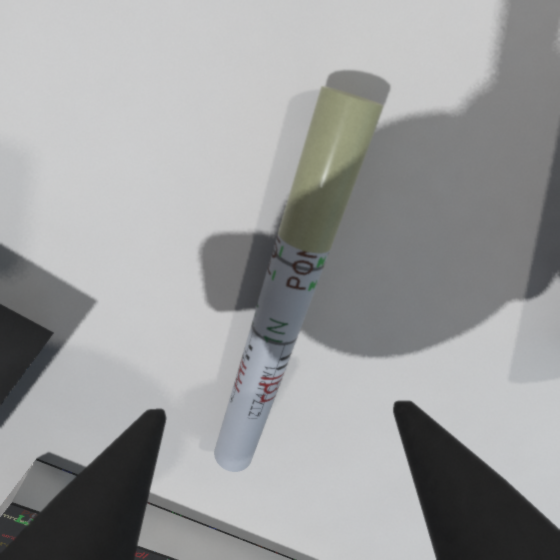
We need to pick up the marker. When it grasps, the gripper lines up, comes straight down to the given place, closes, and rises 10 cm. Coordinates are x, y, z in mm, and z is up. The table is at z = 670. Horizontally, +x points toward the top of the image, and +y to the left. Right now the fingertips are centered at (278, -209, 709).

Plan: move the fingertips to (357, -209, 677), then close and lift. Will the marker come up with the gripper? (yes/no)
no

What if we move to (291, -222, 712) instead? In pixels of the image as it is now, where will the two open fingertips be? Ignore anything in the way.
(208, 386) and (456, 378)

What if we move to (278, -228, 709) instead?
(236, 413) and (462, 405)

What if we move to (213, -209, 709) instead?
(191, 542) and (366, 536)
